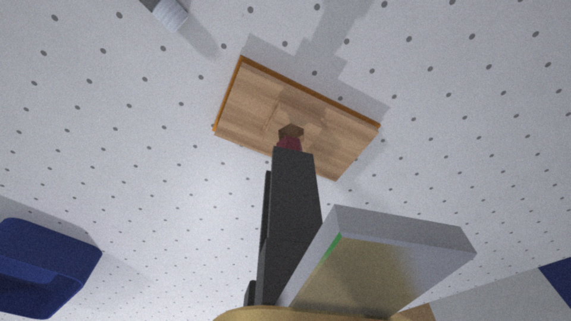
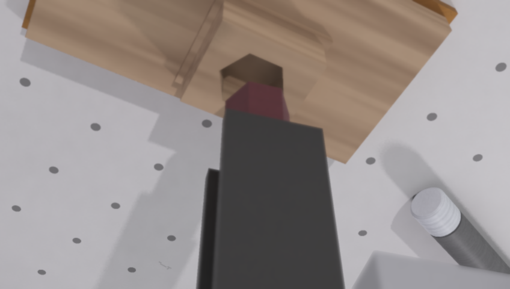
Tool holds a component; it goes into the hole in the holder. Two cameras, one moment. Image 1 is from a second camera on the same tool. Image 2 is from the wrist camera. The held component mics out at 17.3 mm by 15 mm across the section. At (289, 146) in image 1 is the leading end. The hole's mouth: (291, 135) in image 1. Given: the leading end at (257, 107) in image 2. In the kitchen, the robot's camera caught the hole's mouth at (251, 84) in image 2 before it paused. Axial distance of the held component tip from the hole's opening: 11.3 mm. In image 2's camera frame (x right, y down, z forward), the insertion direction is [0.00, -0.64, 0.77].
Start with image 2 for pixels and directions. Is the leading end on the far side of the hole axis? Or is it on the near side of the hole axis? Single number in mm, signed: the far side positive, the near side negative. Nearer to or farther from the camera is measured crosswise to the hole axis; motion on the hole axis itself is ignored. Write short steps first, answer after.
Image 2: leading end at (257, 107), hole at (251, 84)
Image 1: leading end at (289, 146), hole at (291, 135)
Let g be the gap along the axis, d the offset away from image 2's camera, and s the offset to the right in image 2
s ≈ 1.5 mm
In image 2 it looks 6.1 mm out along the axis: 0.56 g + 0.83 d - 0.01 s = 6.1
In image 1 it looks 6.6 mm out along the axis: 0.56 g - 0.83 d - 0.04 s = 6.6
Solving: g = 11.4 mm, d = -0.3 mm
Final answer: -0.3
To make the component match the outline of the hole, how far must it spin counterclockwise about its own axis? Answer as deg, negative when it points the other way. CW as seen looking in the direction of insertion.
-12
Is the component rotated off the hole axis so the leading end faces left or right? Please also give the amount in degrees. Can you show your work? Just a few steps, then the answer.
Leading end at (257, 107)
10 mm back along its center line: (257, 131)
If it were straight, that would be at (257, 131)
The difference has a component of 0.0 px right
At about 4.03 px/mm, that's 0.0 / 4.03 = 0.0 mm
Its tail end leans asin(0.0 / 10) = 0° that way
Final answer: 0°
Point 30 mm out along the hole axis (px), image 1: (292, 164)
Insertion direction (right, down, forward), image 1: [0.00, -0.64, 0.77]
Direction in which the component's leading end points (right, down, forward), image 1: [0.00, -0.64, 0.77]
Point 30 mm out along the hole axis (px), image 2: (251, 155)
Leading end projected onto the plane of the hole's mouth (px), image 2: (257, 83)
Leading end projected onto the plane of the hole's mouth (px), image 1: (289, 136)
